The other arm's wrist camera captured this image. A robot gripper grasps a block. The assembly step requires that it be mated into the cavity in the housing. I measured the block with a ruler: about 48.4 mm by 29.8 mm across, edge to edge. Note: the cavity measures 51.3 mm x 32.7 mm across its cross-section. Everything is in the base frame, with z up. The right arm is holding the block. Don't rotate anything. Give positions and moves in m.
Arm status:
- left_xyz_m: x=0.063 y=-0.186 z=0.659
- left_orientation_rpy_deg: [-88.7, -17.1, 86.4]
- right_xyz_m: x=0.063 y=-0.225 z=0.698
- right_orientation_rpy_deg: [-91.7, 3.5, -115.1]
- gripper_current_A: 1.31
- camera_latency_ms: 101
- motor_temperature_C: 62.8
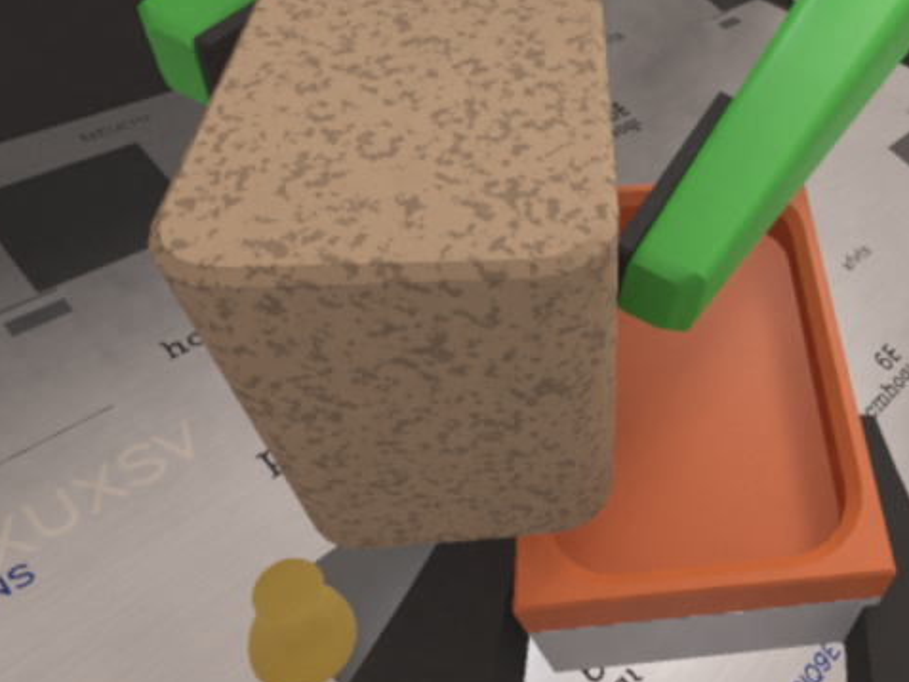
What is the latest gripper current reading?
1.31 A
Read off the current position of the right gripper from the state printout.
x=0.063 y=-0.225 z=0.698
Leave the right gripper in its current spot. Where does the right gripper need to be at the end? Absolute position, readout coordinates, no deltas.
x=0.063 y=-0.225 z=0.698
